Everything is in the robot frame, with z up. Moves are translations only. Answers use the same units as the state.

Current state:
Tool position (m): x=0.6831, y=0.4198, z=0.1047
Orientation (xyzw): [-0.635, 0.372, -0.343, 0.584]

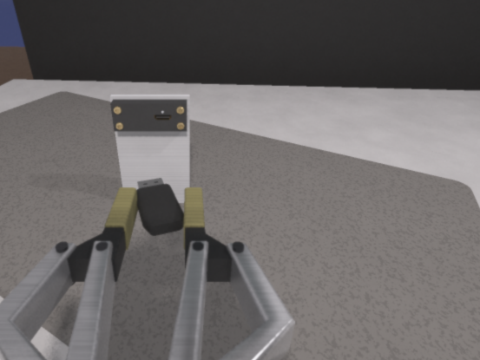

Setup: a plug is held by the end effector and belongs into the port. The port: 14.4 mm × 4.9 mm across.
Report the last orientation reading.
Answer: [-0.635, 0.372, -0.343, 0.584]
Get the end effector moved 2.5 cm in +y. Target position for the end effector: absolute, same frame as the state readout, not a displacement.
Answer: x=0.6831, y=0.4448, z=0.1047
